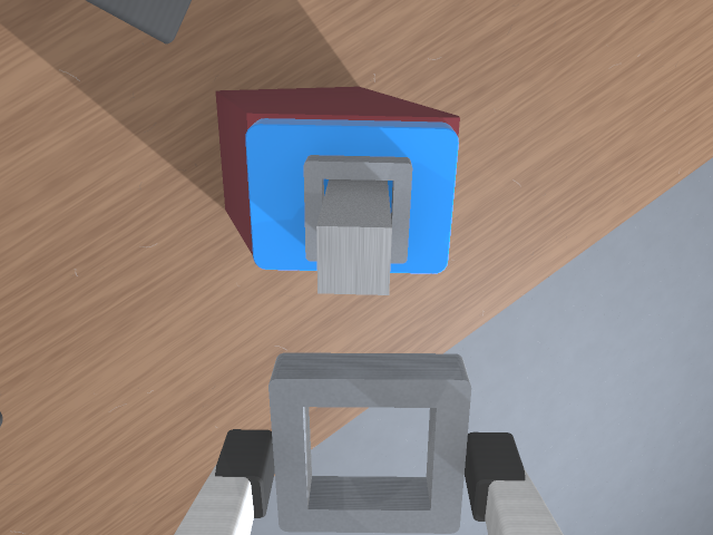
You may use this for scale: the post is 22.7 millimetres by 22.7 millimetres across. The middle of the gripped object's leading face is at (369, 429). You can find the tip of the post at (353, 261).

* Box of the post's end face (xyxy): [316, 226, 392, 295]
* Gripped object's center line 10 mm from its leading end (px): (369, 460)
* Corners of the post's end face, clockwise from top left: (316, 226), (392, 227), (389, 295), (317, 293)
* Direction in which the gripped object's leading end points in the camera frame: [0.02, -0.37, 0.93]
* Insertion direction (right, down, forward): [0.02, -0.41, 0.91]
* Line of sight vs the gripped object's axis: 38.1 degrees
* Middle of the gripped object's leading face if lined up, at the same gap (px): (346, 367)
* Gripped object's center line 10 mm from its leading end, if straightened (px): (369, 461)
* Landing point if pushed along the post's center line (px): (369, 309)
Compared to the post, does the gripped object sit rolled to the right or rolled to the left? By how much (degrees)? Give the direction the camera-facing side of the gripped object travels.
1.3 degrees left
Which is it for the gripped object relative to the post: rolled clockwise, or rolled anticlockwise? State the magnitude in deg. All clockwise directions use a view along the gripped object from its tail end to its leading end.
1.3 degrees anticlockwise
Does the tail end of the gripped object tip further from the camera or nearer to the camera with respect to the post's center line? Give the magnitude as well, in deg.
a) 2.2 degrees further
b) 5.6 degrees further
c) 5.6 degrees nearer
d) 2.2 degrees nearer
d
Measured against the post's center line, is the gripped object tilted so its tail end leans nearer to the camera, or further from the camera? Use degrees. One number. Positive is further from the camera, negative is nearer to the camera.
-2.2
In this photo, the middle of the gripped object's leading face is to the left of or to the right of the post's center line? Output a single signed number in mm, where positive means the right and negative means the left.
6
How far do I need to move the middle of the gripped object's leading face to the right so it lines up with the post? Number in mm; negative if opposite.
-6
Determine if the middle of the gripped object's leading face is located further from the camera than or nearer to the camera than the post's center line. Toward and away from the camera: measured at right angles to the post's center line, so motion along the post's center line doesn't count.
Further
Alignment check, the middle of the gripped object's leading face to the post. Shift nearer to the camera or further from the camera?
Nearer
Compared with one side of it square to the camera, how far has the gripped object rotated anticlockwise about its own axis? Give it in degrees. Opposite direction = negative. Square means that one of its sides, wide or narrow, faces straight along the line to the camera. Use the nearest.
-0.4
